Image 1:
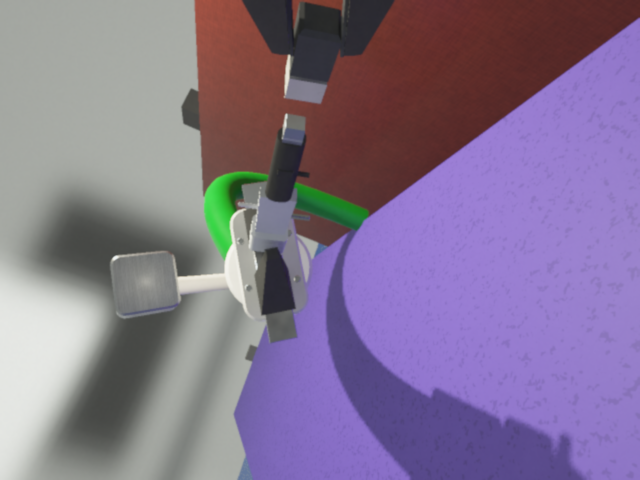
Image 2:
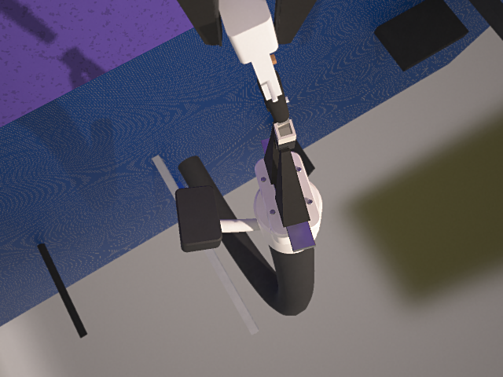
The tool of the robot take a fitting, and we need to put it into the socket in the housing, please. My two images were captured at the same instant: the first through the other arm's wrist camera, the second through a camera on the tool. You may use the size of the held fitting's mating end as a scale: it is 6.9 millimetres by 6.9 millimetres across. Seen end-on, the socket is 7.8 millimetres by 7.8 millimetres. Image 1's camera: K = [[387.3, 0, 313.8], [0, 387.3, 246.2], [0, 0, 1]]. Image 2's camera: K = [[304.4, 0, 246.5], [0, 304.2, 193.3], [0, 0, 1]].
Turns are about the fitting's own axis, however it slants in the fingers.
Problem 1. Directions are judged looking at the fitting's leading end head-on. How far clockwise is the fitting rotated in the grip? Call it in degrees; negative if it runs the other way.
16

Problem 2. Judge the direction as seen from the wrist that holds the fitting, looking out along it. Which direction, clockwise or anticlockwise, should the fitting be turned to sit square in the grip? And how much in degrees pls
16° clockwise

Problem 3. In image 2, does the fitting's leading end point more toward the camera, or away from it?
away

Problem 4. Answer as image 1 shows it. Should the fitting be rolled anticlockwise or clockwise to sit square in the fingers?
anticlockwise
